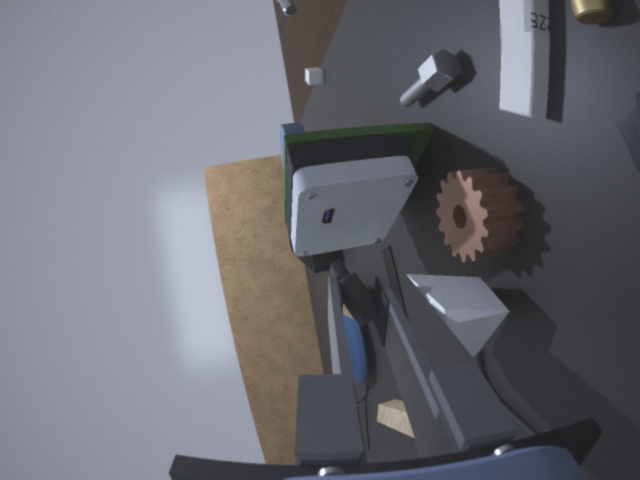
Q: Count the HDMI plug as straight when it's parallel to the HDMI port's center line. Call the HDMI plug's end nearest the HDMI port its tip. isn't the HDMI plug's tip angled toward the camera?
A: yes

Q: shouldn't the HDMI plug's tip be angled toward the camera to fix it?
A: no

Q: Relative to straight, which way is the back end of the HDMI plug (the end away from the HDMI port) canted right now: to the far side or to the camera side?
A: Far side

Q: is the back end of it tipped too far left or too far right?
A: right

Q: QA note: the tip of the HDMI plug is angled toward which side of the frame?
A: Left

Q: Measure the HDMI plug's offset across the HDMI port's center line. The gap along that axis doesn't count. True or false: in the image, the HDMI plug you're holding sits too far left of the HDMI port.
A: True
